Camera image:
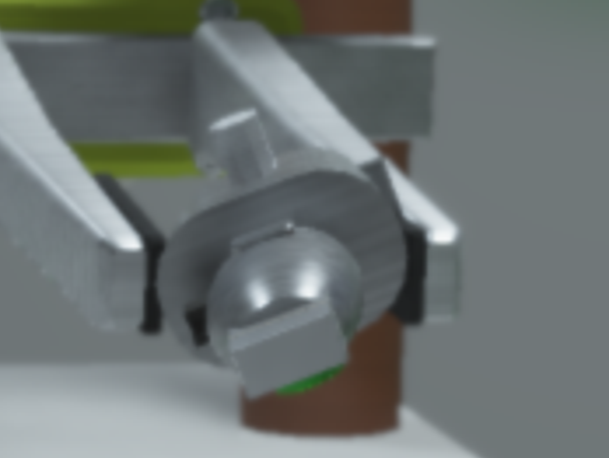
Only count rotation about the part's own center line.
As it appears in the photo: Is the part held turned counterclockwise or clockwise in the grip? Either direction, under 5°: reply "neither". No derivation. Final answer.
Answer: Counterclockwise
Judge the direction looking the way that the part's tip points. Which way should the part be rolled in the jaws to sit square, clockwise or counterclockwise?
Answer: Counterclockwise
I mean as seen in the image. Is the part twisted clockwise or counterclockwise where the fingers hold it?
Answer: Counterclockwise
